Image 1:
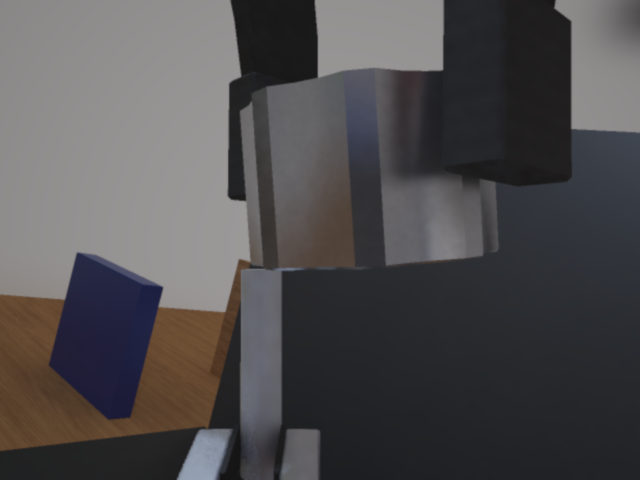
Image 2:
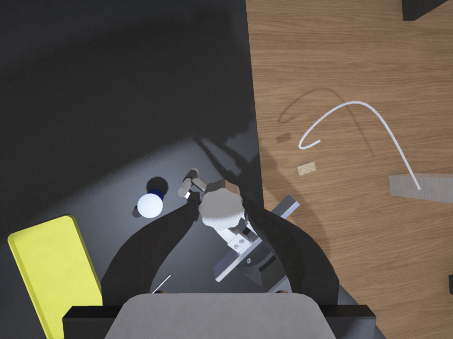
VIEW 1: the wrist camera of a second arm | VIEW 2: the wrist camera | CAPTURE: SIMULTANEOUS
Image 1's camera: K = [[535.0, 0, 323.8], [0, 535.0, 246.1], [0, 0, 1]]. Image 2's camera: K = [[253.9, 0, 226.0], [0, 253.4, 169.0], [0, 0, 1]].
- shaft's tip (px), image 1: (261, 269)
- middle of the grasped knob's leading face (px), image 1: (371, 257)
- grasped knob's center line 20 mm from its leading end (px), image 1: (363, 113)
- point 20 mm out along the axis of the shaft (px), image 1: (261, 164)
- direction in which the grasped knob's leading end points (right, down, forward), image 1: [0.06, 1.00, 0.05]
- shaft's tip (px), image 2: (182, 192)
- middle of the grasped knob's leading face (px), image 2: (221, 199)
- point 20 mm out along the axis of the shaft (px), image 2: (178, 199)
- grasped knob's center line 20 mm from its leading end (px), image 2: (221, 209)
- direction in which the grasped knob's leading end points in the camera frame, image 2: [-0.01, -0.26, 0.97]
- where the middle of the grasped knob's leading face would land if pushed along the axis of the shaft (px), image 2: (221, 198)
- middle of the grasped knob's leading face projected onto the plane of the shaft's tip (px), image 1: (372, 275)

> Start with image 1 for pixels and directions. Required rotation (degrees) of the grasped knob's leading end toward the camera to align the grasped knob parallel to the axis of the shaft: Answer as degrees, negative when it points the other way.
3

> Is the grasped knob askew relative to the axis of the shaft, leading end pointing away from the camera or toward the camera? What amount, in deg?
away, 3°

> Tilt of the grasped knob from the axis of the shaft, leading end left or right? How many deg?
right, 4°

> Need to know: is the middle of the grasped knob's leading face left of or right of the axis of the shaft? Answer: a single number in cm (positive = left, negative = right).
-1.78

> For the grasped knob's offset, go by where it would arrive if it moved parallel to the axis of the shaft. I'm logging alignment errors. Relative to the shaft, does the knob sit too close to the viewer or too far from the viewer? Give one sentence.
It sits too close to the viewer.

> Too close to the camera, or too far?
Too close.
